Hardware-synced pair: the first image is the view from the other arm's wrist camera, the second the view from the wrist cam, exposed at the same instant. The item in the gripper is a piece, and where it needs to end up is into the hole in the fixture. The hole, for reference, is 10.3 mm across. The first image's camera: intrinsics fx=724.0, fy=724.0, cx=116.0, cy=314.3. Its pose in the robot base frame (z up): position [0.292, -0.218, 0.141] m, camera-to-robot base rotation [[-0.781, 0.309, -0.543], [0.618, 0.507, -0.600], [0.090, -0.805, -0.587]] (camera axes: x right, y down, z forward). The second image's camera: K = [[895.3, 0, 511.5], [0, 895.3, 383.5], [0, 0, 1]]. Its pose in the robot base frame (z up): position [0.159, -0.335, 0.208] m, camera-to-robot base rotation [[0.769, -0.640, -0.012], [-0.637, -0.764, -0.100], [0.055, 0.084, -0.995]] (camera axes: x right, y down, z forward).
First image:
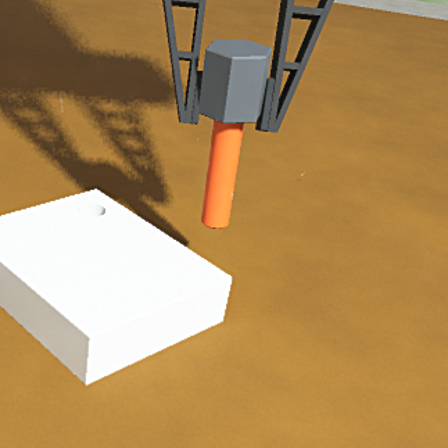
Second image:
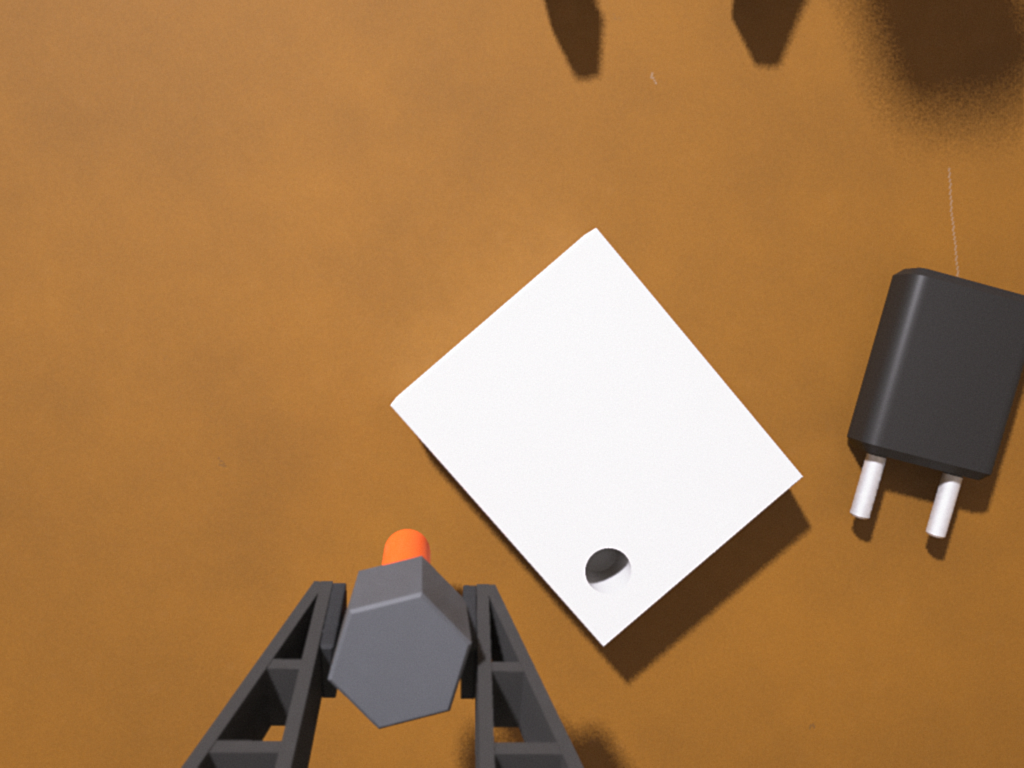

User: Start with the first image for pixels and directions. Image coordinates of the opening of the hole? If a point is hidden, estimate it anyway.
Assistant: [91, 209]
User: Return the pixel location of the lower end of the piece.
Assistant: [214, 222]
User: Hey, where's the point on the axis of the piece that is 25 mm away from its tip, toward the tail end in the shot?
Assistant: [223, 156]
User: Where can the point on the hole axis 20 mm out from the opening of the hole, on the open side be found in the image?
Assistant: [96, 158]
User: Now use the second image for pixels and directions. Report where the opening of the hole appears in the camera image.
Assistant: [608, 570]
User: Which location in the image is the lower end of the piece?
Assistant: [407, 550]
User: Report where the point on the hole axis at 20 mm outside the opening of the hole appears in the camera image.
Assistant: [624, 600]
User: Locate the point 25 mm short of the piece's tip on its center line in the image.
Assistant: [405, 587]
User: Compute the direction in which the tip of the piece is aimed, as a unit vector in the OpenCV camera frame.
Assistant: [-0.10, -0.08, 0.99]
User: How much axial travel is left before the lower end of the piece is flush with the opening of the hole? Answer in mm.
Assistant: 2.3 mm
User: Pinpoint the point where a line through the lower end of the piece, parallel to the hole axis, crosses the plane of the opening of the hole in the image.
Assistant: [408, 547]
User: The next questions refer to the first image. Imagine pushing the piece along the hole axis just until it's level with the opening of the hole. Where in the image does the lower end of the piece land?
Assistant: [213, 228]
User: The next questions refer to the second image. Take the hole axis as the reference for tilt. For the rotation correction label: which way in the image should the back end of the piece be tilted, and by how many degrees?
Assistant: Left, 2°
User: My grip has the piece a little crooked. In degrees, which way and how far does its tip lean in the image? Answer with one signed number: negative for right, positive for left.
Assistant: 2°
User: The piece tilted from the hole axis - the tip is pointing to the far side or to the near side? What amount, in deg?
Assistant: 0 degrees
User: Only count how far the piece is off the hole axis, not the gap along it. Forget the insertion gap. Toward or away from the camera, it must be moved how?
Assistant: Away from the camera
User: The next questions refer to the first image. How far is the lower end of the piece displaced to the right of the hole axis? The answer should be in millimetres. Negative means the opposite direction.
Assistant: 43.8
